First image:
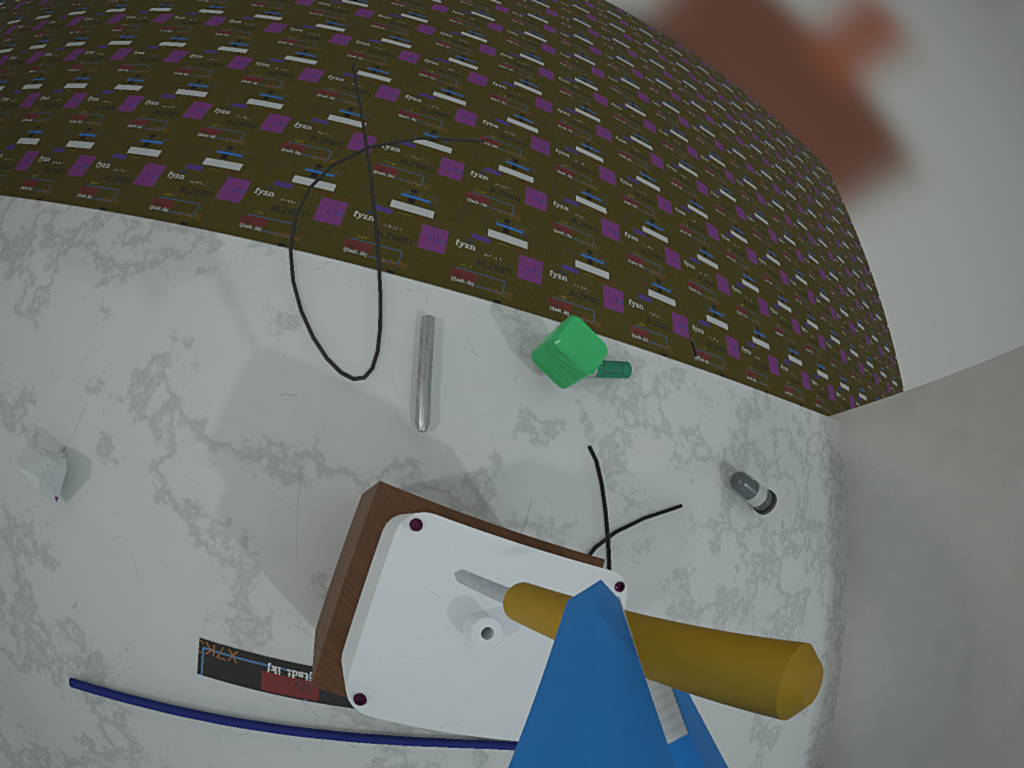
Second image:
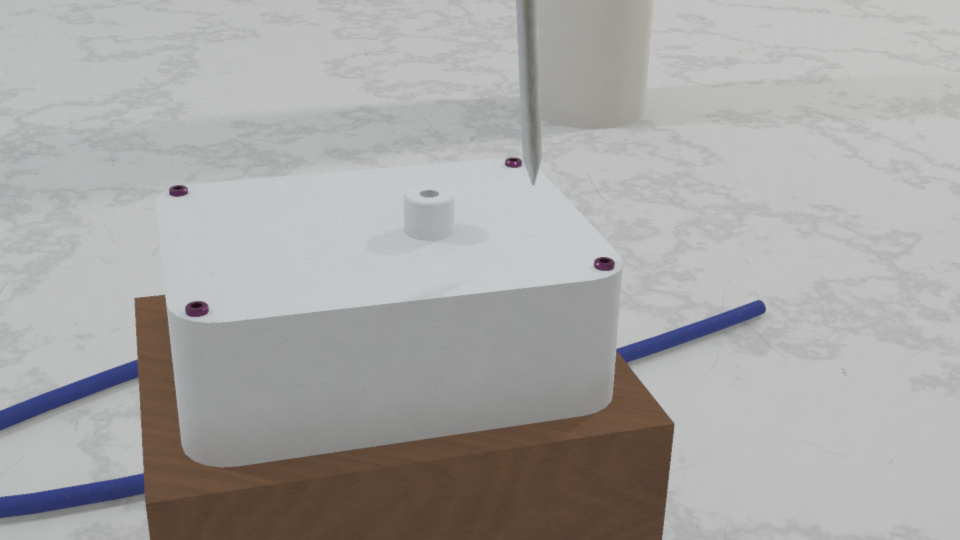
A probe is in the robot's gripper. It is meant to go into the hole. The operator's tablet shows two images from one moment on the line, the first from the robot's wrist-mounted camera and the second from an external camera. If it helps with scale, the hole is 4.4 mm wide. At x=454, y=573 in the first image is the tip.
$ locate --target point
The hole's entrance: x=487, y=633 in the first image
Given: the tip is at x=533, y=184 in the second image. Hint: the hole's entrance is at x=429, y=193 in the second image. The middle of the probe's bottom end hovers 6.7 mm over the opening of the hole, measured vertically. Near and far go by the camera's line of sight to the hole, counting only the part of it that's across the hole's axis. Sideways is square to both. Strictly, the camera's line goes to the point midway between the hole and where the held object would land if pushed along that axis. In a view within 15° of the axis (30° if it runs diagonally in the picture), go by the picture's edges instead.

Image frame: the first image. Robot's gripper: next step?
Swing the probe's back end 4 degrees toward the viewer, pivoting on its tip. Move the probe 12.1 mm toward the bottom of the picture and 21.3 mm away from the viewer. Then slide it straight in.
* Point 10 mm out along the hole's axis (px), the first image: x=499, y=640
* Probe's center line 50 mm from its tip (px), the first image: x=542, y=610
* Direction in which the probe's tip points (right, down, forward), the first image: [-0.47, 0.24, 0.85]
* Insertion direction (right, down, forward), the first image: [-0.42, 0.29, 0.86]
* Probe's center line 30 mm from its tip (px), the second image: x=527, y=43
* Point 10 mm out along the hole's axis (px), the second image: x=429, y=150
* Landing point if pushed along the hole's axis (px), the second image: x=532, y=214
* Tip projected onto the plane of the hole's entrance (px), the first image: x=448, y=570
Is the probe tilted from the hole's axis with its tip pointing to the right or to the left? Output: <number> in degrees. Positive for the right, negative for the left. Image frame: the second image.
+4
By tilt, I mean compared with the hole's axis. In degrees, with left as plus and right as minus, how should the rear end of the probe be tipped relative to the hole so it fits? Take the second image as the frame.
-4°
